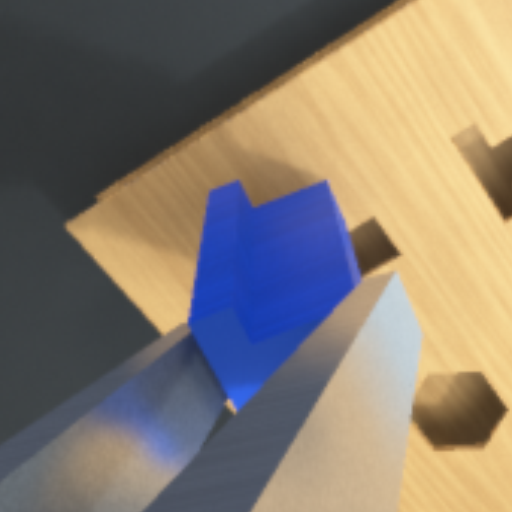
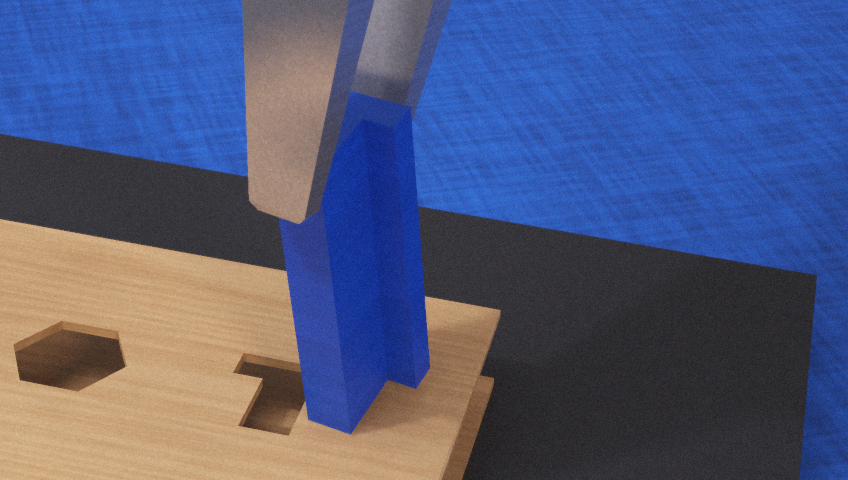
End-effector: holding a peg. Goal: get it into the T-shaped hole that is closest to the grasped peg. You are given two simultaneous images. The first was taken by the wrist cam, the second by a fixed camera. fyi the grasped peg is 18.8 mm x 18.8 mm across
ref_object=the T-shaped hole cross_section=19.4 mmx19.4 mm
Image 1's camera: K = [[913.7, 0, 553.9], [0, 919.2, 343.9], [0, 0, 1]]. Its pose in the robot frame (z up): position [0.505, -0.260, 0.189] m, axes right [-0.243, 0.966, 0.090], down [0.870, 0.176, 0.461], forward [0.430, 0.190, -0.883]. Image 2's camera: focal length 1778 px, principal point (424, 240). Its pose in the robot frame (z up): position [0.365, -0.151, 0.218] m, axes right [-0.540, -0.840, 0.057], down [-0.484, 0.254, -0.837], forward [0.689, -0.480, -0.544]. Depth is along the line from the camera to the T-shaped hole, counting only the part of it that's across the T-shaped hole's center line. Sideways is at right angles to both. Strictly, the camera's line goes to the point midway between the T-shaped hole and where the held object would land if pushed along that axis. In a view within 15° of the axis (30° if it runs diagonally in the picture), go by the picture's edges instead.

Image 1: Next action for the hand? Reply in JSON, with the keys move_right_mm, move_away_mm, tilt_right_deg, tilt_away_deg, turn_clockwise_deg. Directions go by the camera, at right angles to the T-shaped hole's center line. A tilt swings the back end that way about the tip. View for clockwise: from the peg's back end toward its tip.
{"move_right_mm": 11.9, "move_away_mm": 4.4, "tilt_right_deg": -9, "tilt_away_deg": 7, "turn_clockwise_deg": -13}
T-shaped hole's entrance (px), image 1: (343, 262)
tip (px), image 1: (285, 220)
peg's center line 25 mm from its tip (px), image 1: (290, 269)
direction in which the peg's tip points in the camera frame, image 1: [-0.28, -0.42, 0.86]
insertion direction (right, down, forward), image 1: [-0.09, -0.46, 0.88]
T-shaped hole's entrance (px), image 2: (280, 396)
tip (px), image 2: (355, 388)
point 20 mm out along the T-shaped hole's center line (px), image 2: (282, 299)
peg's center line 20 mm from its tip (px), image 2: (346, 304)
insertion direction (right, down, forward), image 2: [-0.06, 0.84, 0.54]
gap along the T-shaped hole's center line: 0.21 cm
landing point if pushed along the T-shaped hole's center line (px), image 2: (355, 398)
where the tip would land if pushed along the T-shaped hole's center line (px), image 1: (287, 216)
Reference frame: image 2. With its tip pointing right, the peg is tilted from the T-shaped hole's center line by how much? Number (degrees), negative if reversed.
+6.6
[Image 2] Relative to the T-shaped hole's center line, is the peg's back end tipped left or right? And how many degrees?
6.6° left
